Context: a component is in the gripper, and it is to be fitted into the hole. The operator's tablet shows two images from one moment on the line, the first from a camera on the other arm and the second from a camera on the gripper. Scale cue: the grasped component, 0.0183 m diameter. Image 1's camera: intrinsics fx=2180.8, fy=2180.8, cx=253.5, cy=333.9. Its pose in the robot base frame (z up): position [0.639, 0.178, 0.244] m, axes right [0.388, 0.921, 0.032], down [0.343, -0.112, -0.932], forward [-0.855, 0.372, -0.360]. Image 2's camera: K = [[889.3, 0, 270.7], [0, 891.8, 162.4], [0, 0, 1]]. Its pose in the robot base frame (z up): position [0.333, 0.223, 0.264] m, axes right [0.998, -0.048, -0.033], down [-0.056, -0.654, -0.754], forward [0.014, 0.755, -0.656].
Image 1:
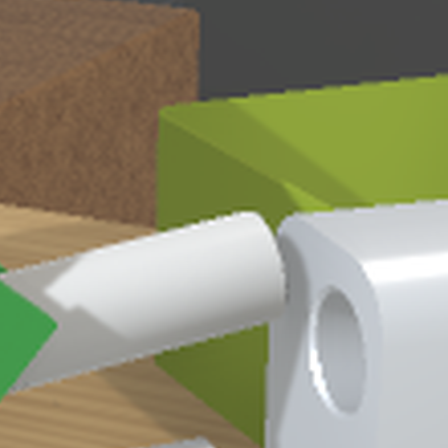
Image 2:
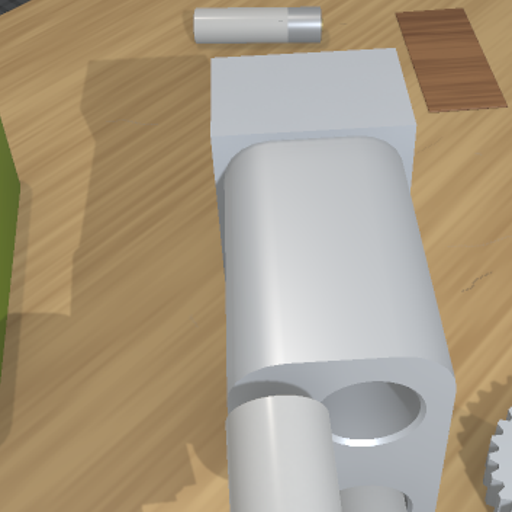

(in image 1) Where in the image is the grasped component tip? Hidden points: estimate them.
(263, 265)

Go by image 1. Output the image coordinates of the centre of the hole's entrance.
(336, 352)

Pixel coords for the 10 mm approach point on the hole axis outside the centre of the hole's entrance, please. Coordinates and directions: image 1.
(278, 360)

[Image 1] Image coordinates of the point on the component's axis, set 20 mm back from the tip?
(149, 295)

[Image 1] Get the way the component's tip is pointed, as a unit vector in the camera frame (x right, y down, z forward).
[0.91, -0.25, 0.34]

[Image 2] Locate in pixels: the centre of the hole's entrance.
(369, 415)

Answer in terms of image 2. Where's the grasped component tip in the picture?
(277, 417)

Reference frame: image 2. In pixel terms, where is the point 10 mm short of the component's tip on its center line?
(282, 473)

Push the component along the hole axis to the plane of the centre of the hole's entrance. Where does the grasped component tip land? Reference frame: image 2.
(275, 391)

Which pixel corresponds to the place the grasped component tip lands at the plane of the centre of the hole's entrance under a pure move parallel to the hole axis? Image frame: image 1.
(294, 262)

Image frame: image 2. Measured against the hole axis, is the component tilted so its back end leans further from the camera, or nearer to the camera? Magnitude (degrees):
Further, 8 deg

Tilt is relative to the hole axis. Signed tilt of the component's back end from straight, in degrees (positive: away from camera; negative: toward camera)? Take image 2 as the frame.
+8°

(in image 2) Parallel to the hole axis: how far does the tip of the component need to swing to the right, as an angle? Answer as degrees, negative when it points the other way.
1

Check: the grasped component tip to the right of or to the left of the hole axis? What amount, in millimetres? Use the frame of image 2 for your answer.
Left, 17 mm

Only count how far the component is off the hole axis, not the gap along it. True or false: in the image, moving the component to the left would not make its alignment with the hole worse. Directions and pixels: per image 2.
False

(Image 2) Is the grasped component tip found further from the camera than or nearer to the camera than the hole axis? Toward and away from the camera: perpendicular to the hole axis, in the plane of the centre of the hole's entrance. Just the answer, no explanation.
Nearer

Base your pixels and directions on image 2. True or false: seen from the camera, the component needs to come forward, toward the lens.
False

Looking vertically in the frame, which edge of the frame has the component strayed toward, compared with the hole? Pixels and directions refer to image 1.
The top edge

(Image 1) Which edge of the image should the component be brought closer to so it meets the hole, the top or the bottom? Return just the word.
bottom
